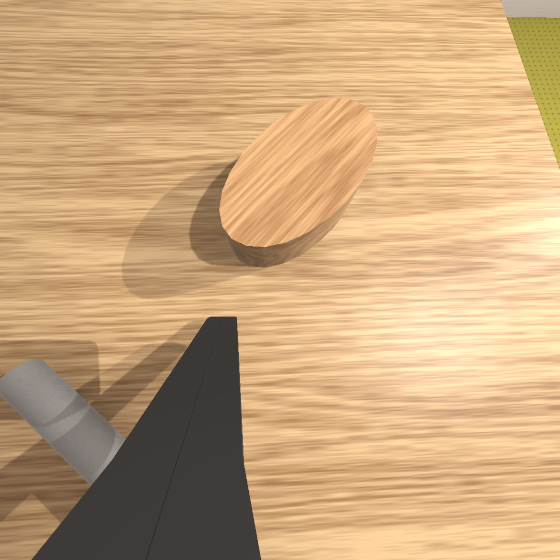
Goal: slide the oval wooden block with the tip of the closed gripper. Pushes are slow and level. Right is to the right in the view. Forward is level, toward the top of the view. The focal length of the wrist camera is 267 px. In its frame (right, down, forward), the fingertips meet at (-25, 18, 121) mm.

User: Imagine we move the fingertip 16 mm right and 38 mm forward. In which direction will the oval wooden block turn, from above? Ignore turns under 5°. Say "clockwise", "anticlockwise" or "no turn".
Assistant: no turn

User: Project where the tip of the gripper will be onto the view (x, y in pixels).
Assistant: (259, 242)
